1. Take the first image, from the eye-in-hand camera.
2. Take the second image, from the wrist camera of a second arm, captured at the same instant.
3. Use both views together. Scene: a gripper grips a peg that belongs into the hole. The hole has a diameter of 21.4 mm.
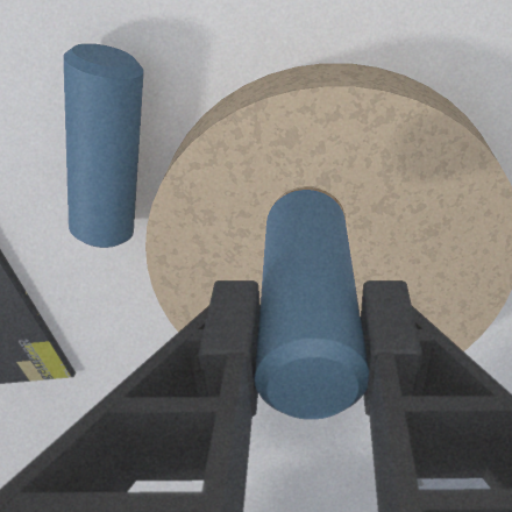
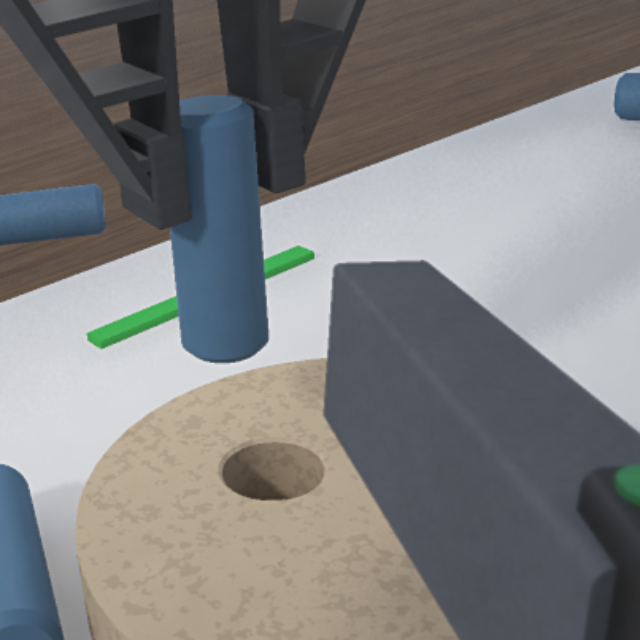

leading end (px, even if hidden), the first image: (306, 222)
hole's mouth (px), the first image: (308, 222)
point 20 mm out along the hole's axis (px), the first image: (308, 262)
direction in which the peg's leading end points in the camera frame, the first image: [-0.05, -0.63, 0.77]
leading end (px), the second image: (225, 347)
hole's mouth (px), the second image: (272, 467)
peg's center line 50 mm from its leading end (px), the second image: (206, 124)
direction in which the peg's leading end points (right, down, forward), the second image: [0.13, 0.94, 0.33]
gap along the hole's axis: 23 mm
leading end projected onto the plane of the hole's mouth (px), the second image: (234, 438)
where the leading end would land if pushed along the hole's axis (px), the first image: (306, 177)

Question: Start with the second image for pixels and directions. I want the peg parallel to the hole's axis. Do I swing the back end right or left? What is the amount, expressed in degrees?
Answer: left, 1°

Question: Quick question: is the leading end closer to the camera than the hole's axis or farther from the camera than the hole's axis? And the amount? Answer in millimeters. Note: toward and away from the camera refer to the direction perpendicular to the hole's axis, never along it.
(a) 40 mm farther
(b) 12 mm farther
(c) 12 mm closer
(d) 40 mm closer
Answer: b

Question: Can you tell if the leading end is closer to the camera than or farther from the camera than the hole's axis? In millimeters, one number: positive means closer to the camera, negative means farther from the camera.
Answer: -12

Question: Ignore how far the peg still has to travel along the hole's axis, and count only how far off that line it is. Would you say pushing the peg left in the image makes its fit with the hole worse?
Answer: Yes

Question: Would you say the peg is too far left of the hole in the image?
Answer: Yes

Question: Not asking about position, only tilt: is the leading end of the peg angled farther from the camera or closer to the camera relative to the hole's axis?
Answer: closer

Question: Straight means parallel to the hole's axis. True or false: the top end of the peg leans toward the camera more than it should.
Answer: False
